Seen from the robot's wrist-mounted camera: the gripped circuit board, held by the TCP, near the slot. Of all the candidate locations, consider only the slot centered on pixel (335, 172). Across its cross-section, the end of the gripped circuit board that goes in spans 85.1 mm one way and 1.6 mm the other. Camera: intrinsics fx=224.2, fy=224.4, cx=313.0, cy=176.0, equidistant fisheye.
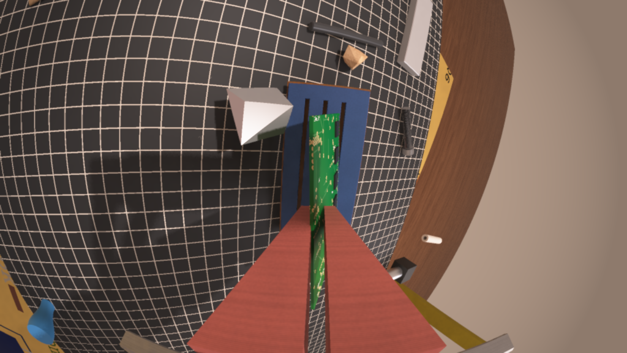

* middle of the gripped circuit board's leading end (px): (336, 182)
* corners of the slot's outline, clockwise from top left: (341, 104), (345, 104), (330, 229), (326, 229)
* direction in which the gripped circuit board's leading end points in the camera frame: [0.24, -0.29, 0.93]
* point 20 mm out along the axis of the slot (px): (339, 183)
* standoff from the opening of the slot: 2.9 mm
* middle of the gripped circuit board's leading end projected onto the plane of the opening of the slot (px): (336, 181)
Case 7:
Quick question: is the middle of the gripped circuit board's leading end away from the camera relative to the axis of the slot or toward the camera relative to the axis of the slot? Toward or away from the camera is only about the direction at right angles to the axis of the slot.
away
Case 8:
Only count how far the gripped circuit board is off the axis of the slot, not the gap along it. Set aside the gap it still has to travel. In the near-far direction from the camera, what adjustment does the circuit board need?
Move it nearer the camera.
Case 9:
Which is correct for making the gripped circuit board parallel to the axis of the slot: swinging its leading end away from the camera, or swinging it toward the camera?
toward
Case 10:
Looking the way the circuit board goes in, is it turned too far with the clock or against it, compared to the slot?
Against it
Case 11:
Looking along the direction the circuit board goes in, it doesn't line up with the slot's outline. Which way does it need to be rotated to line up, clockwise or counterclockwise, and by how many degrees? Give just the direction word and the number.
clockwise 5.4
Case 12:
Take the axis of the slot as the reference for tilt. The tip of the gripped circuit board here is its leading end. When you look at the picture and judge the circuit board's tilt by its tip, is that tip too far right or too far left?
The tip is too far right.
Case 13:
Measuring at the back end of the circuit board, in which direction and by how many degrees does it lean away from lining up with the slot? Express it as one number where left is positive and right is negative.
+12.4°
